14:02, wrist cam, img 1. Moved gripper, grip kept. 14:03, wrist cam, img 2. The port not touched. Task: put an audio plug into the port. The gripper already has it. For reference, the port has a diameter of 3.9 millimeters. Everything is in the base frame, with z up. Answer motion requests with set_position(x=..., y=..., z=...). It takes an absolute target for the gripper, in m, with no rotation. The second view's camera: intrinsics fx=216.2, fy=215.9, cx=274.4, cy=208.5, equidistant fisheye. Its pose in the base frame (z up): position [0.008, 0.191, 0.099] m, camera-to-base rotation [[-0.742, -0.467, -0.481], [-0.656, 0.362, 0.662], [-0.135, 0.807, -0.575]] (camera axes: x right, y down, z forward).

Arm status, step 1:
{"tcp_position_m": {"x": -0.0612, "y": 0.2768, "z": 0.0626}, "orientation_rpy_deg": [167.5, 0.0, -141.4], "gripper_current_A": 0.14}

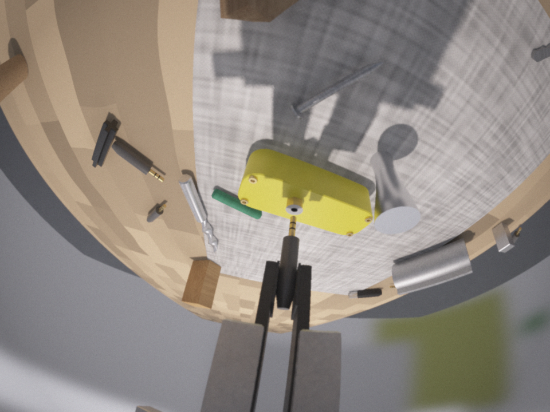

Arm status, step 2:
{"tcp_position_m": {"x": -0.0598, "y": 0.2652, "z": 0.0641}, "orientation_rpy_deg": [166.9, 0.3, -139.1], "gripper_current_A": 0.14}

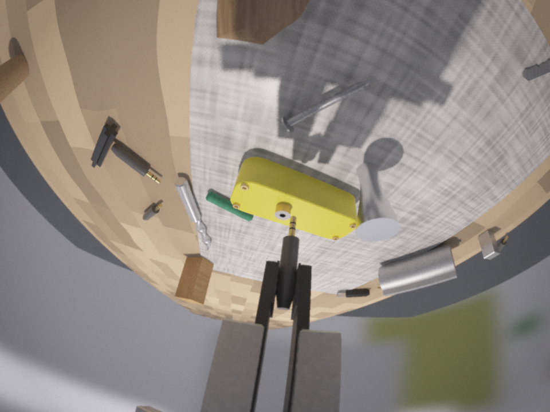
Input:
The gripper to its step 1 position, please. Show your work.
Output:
Now at {"x": -0.0598, "y": 0.2652, "z": 0.0641}
Move by {"x": -0.0014, "y": 0.0116, "z": -0.0015}
x: -0.0598 - 0.0014 = -0.0612
y: 0.2652 + 0.0116 = 0.2768
z: 0.0641 - 0.0015 = 0.0626
So: set_position(x=-0.0612, y=0.2768, z=0.0626)
